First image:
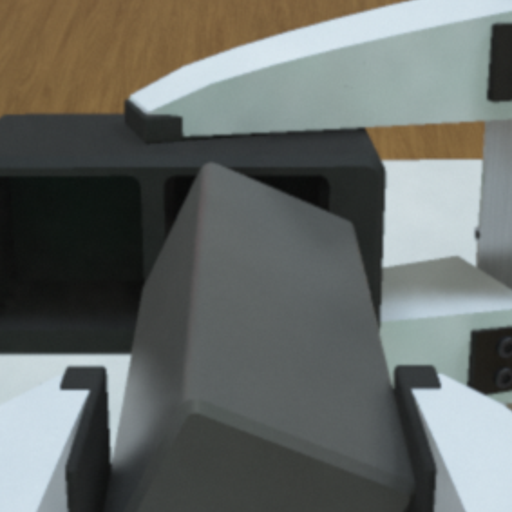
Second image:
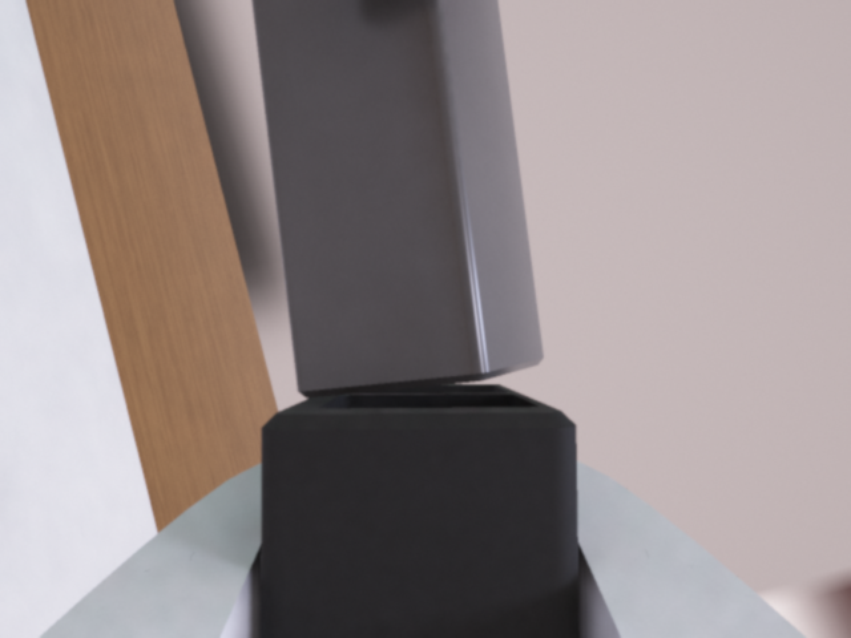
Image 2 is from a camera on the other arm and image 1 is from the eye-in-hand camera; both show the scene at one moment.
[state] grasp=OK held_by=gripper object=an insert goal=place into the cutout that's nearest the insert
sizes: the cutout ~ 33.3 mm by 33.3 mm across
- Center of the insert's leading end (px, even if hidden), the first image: x=246, y=259
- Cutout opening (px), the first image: x=246, y=254
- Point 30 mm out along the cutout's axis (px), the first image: x=246, y=311
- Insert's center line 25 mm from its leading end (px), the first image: x=247, y=321
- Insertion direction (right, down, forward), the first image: [0.00, -0.31, 0.95]
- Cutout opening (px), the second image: x=427, y=400
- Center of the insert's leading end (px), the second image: x=428, y=380
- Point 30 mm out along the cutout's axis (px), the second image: x=426, y=225
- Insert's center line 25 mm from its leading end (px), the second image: x=410, y=235
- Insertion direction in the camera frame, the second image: [0.01, 1.00, -0.04]
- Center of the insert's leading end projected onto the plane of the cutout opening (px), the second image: x=428, y=400
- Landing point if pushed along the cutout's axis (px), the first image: x=246, y=253

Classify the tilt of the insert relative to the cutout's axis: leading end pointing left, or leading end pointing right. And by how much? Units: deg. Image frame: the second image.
Right, 7°

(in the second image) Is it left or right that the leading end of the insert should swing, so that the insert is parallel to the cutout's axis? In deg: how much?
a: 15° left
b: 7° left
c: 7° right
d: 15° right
b

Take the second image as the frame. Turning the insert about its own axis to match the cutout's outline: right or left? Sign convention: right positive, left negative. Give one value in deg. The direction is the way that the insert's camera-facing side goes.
25

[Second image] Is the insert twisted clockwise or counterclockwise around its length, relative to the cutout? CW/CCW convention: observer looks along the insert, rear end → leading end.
Clockwise

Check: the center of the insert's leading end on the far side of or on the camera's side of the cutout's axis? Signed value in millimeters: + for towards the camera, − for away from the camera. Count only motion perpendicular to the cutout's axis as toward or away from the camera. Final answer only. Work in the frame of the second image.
0.0

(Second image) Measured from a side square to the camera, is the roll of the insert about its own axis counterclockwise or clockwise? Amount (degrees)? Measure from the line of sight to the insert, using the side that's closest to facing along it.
Clockwise, 25°

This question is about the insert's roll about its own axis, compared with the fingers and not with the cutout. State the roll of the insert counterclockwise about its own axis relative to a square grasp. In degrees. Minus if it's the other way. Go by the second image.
-25

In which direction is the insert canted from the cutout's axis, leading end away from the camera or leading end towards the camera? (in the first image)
Towards

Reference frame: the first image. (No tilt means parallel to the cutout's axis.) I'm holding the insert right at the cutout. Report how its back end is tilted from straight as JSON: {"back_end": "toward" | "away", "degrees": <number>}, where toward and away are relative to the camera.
{"back_end": "away", "degrees": 7}
